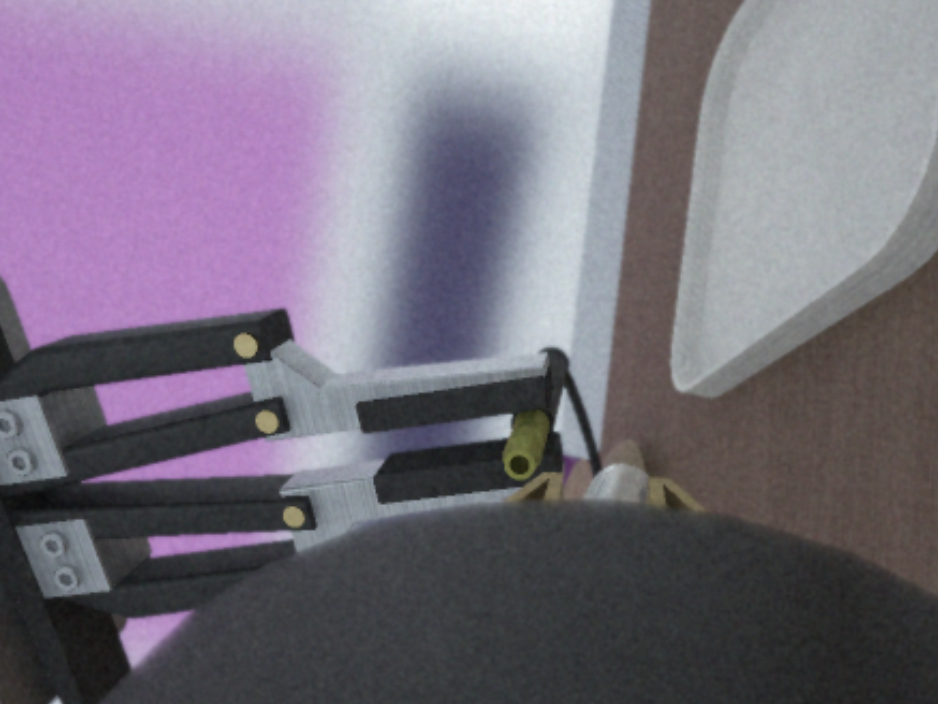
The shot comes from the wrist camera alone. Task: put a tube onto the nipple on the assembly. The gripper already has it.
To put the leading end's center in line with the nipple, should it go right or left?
Left
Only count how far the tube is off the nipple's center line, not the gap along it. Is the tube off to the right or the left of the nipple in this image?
The right
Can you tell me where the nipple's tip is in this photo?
(519, 465)
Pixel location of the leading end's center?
(622, 495)
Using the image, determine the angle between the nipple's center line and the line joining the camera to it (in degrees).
20°
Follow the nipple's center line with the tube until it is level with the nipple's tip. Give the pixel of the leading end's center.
(622, 472)
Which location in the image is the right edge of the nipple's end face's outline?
(535, 467)
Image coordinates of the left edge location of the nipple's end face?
(504, 462)
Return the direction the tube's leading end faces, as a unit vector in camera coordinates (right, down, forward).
[0.25, -0.38, 0.89]
